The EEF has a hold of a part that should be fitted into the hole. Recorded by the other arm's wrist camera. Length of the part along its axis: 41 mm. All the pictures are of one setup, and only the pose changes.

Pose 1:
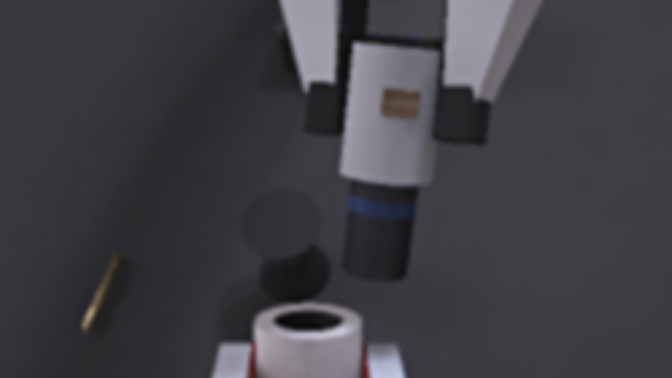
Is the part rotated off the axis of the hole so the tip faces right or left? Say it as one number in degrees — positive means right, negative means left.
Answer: -5
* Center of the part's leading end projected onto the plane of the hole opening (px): [372, 321]
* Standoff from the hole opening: 10 mm

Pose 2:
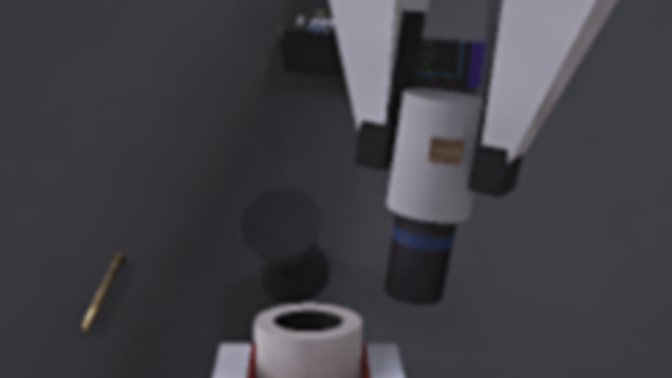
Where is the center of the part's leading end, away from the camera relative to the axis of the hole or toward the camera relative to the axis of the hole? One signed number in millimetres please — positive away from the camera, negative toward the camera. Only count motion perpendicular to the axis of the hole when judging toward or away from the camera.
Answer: 16
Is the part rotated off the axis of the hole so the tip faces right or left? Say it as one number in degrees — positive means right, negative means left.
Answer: -7
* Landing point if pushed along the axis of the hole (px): [412, 298]
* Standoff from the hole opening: 1 mm

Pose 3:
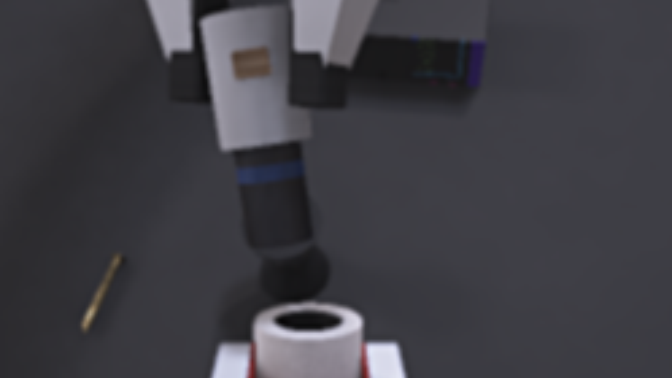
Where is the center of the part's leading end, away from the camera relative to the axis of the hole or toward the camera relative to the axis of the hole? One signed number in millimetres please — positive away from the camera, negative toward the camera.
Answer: 0
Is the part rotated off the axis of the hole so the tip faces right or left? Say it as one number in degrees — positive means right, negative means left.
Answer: 8
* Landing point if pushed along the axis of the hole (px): [282, 320]
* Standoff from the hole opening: 16 mm

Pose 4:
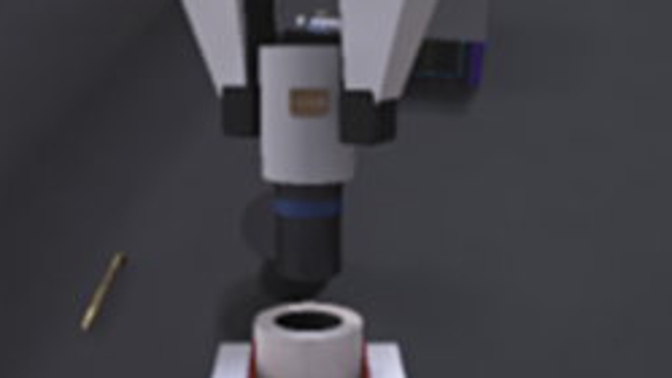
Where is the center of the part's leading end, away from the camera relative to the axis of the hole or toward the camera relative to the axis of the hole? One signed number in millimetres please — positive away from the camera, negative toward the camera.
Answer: 0
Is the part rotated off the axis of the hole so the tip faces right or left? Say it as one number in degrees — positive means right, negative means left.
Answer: 0
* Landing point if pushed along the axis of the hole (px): [308, 320]
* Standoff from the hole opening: 10 mm

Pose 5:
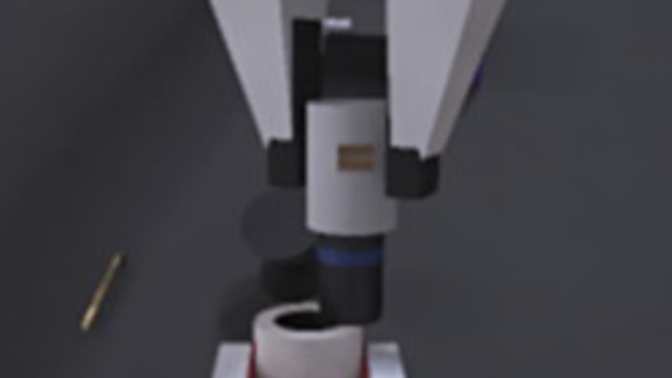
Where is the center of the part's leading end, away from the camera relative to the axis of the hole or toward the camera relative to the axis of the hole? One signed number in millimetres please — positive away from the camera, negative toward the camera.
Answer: 2
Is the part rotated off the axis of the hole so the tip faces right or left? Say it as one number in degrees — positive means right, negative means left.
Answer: 0
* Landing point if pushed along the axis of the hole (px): [350, 317]
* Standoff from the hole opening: 0 mm

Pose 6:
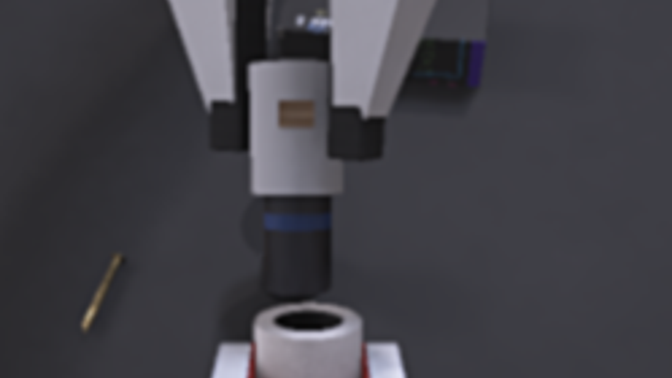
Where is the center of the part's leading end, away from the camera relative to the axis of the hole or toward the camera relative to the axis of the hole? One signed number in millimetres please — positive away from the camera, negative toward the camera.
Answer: -2
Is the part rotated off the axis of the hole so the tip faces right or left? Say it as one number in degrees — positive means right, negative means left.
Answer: 0
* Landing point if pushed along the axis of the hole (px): [298, 324]
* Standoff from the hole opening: 7 mm

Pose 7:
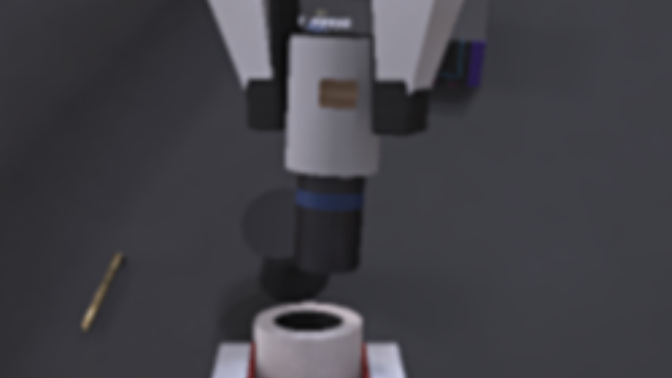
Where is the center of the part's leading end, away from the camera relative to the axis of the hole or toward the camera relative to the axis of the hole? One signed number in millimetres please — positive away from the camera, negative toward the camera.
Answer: 0
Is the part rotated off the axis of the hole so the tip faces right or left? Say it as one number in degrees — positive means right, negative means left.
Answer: -3
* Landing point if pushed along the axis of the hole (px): [326, 321]
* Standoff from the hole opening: 11 mm

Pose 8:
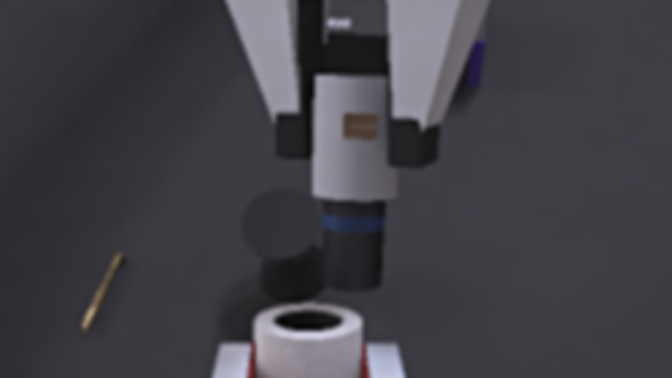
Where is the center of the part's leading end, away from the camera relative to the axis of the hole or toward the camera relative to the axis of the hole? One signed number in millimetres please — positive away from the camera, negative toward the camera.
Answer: 11
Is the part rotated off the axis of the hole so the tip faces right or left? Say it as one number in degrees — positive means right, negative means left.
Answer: -1
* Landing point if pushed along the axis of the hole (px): [351, 303]
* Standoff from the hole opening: 4 mm
